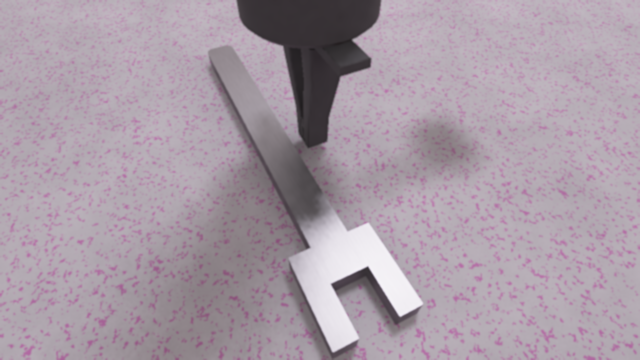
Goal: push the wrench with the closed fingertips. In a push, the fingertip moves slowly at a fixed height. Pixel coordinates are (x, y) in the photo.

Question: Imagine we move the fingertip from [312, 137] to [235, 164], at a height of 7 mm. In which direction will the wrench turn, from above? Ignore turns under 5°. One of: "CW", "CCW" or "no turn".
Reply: CCW
